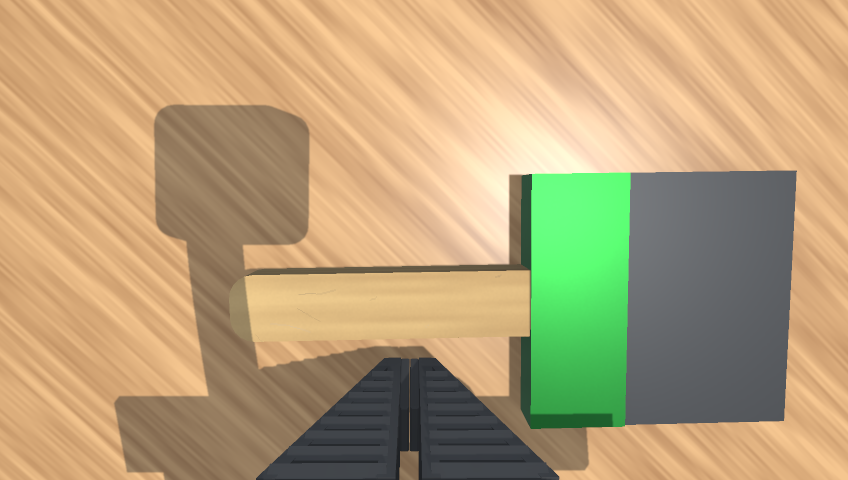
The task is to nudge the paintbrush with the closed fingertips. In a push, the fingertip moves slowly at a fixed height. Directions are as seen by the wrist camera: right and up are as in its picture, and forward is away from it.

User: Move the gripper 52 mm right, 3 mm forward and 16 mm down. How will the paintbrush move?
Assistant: It slides, and turns counterclockwise by about 25° (seen from above).
